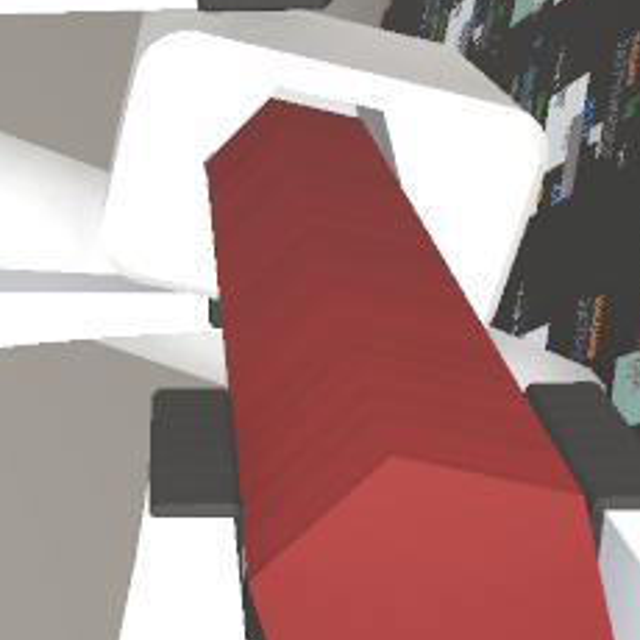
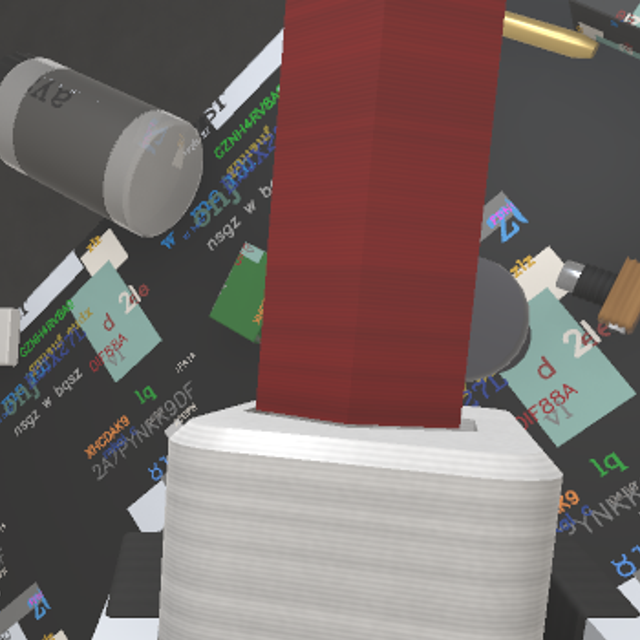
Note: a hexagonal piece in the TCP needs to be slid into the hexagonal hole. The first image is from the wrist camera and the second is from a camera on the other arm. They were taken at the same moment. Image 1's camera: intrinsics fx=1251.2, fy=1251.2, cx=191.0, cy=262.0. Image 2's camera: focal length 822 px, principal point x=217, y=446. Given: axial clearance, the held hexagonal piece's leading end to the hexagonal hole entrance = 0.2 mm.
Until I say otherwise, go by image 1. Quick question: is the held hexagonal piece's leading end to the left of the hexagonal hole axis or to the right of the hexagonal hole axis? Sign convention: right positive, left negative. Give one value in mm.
-1.2
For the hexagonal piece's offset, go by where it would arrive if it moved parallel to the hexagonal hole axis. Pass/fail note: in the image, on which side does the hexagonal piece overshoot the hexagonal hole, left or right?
Left
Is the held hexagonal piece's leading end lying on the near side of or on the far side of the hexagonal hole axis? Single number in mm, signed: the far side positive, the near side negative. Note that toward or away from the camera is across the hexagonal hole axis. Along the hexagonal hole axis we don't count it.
-0.9
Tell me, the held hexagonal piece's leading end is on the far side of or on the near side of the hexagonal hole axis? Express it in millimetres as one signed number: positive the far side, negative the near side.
-0.9
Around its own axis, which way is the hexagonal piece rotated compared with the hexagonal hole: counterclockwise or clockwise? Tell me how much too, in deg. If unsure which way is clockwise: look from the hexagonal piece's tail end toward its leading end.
0°
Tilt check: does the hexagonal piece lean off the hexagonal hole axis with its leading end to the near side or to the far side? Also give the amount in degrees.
0°
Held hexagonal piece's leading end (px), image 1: x=294, y=183
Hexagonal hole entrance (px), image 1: x=305, y=186
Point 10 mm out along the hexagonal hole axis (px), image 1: x=314, y=211
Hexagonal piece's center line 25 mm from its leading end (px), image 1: x=316, y=252
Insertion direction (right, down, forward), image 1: [-0.02, -0.35, 0.94]
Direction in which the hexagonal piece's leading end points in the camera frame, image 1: [-0.02, -0.35, 0.94]
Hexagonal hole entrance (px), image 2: x=362, y=415
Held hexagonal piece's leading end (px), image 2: x=360, y=414
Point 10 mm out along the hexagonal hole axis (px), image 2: x=371, y=321
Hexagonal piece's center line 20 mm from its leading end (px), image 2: x=378, y=220
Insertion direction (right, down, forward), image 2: [-0.06, 0.99, 0.14]
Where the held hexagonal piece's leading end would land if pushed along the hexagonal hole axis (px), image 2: x=360, y=416
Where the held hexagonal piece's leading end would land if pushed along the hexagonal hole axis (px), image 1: x=294, y=183
